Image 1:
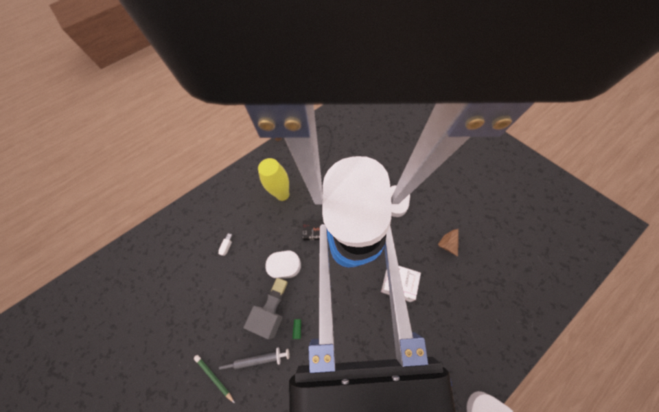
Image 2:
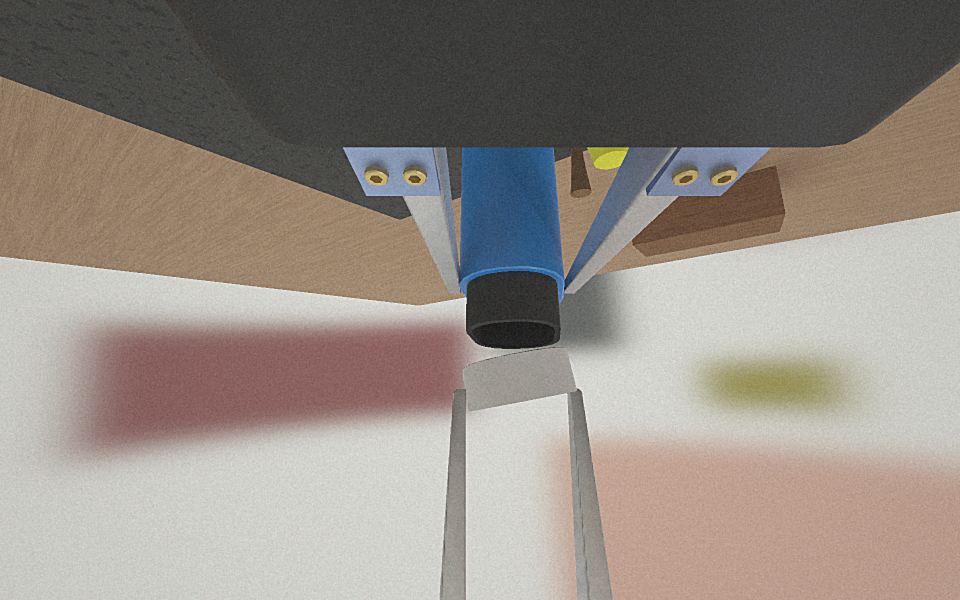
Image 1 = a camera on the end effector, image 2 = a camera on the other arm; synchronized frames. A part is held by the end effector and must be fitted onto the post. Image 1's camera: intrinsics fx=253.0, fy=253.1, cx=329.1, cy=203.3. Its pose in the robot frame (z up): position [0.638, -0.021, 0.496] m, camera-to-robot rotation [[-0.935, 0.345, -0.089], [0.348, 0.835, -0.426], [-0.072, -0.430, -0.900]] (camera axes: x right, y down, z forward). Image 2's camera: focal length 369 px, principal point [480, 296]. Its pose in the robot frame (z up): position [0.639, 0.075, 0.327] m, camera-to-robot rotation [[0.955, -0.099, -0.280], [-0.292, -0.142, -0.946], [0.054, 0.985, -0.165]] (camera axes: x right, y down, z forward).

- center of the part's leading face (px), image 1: [358, 205]
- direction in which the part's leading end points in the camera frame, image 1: [0.19, 0.31, 0.93]
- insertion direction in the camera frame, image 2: [0.00, -0.94, 0.33]

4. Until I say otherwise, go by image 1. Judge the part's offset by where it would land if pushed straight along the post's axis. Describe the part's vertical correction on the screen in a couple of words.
Move it down
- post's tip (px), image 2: [514, 336]
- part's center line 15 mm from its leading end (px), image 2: [518, 395]
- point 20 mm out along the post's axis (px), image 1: [359, 216]

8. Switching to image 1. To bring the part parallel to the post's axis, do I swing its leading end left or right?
left
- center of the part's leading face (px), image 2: [511, 361]
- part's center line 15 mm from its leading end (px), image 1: [356, 198]
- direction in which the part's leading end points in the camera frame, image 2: [-0.18, -0.94, 0.28]

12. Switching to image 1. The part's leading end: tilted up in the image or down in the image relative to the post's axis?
down

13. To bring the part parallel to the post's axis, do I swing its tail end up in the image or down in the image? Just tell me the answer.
down
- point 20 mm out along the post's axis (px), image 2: [516, 383]
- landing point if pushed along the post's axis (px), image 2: [510, 341]
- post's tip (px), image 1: [357, 222]
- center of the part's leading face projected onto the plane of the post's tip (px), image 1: [356, 208]

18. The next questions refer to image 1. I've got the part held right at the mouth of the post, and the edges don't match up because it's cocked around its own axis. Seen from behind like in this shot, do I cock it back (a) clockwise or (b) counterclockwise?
b
